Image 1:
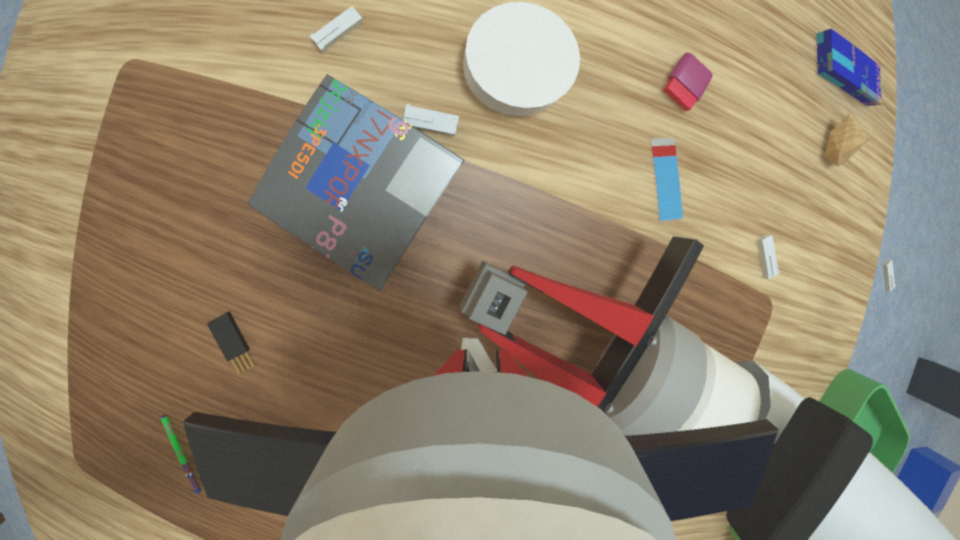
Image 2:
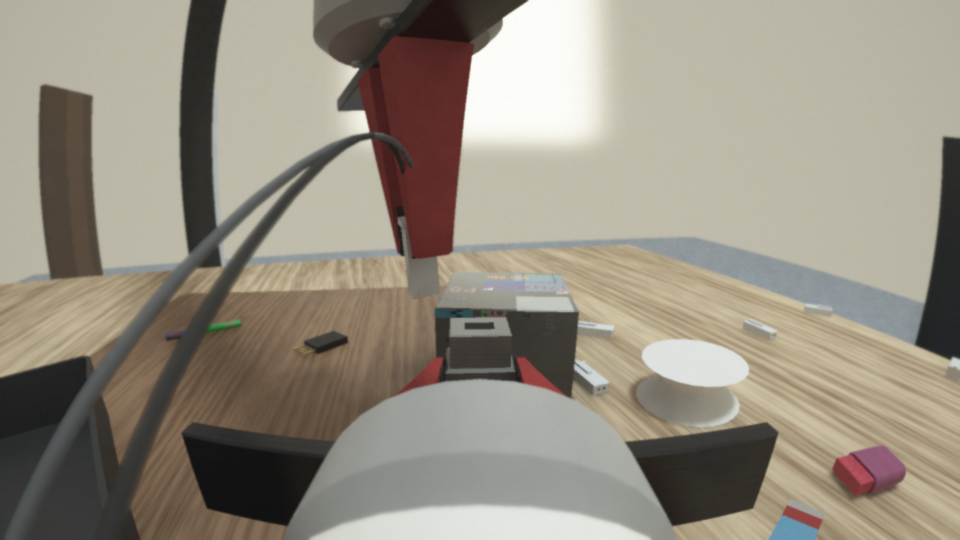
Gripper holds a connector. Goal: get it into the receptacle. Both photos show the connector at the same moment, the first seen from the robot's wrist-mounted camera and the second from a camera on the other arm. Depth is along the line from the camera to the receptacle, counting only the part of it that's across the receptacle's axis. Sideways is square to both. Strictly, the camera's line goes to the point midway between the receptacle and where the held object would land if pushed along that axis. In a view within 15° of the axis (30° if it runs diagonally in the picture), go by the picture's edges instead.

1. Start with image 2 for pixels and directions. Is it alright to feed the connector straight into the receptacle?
No. Tilt the connector's tail end 3° right and 11° away from the camera, pivoting on its tip. Turn it 20° clockwise, as seen from its tail end. Shift the connector 0.017 m right and 0.005 m toward the camera. Then slide it straight in.
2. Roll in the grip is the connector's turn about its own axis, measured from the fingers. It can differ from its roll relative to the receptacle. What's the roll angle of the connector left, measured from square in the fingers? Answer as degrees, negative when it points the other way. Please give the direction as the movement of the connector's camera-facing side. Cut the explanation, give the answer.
+8
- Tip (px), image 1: (468, 349)
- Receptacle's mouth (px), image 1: (498, 305)
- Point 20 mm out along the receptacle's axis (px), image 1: (508, 320)
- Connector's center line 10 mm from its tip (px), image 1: (475, 362)
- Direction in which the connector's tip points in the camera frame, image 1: [-0.26, -0.29, 0.92]
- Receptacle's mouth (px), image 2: (479, 325)
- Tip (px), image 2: (424, 293)
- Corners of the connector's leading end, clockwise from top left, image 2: (408, 292), (435, 286), (440, 293), (413, 299)
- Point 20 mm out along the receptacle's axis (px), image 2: (479, 264)
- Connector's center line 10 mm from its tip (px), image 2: (421, 264)
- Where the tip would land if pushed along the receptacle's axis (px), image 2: (425, 320)
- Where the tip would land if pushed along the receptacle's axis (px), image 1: (466, 340)
